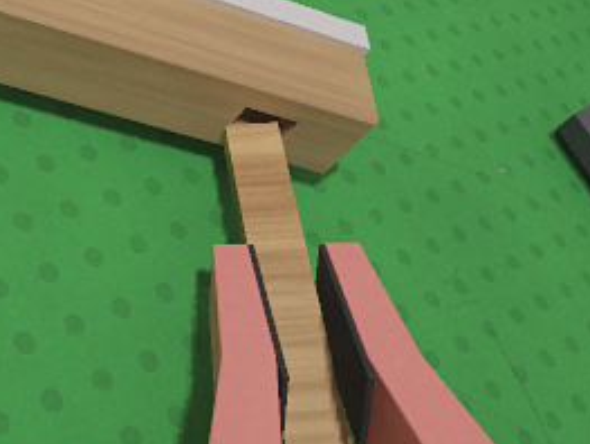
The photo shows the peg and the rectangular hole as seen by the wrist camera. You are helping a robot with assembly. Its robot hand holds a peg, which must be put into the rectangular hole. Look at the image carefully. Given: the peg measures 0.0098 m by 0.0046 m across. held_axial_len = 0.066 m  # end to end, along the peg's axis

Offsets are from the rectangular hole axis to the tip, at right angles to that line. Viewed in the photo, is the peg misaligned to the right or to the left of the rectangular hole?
Left
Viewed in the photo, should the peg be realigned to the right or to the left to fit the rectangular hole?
Right
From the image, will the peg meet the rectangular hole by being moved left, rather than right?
No
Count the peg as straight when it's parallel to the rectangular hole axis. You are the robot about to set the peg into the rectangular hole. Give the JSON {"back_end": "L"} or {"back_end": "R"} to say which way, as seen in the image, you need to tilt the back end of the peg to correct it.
{"back_end": "L"}
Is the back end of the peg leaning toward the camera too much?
No
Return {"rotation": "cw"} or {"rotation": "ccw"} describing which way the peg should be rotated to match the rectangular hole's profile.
{"rotation": "cw"}
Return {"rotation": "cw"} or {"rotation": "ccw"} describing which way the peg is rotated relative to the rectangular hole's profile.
{"rotation": "ccw"}
